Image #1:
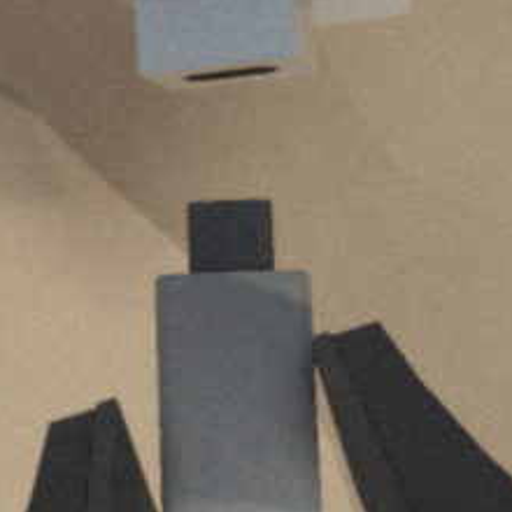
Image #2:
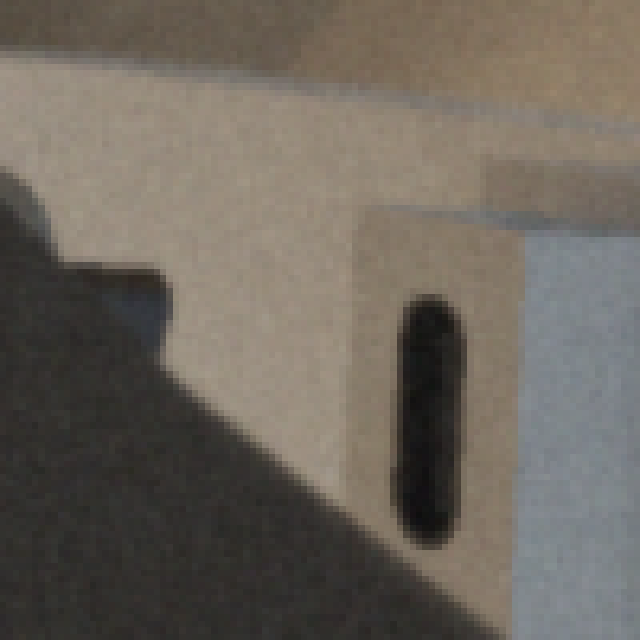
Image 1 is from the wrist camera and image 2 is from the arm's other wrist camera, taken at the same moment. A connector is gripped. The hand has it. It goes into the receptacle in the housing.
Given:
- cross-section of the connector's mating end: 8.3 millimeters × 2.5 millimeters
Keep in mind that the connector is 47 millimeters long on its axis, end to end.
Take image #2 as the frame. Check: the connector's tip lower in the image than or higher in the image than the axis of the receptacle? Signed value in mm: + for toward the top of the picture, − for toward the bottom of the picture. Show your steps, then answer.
Tip at [140, 375], receptacle at [428, 421]
Gap along the axis ≈ 12.2 mm
Pushed straight in, it lands at [407, 381]
Its miss has a component of 39.6 px toward the top of the picture
Scale that way ≈ 26.95 px/mm
Offset = 39.6 / 26.95 = 1.5 mm
So: 1.5
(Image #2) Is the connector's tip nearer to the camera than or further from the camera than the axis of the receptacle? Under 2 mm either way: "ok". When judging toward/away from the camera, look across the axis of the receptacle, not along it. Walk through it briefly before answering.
Image #2: tip at [140, 375], receptacle at [428, 421]
Image #1: tip at [229, 201], receptacle at [230, 73]
Let g be the gap along the axis, d the offset away from image #2's camera, and s the offset downward in image #2
s ≈ -1.5 mm
In image #2 it looks 10.1 mm out along the axis: 0.77 g + 0.64 d = 10.1
In image #1 it looks 12.3 mm out along the axis: 0.98 g + 0.18 d - 0.08 s = 12.3
Solving: g = 12.2 mm, d = 1.1 mm
So: ok
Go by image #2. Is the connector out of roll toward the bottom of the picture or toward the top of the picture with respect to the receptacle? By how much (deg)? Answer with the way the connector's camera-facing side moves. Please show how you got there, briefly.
Across its tip, its midline runs from [117, 479] to [163, 270]
Matched to the receptacle, that would run from [133, 487] to [147, 264]
So it's rolled about 13° toward the bottom of the picture
So: 13 degrees down
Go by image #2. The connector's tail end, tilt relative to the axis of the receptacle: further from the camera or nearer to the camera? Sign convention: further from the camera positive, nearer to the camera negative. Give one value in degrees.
-2
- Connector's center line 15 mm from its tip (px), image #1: [235, 356]
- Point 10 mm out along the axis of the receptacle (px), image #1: [237, 176]
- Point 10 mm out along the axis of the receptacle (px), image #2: [210, 417]
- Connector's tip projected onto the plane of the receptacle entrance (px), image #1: [221, 77]
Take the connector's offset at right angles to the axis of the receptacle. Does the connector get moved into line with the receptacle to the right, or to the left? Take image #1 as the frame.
right
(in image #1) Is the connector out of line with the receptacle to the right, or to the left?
left
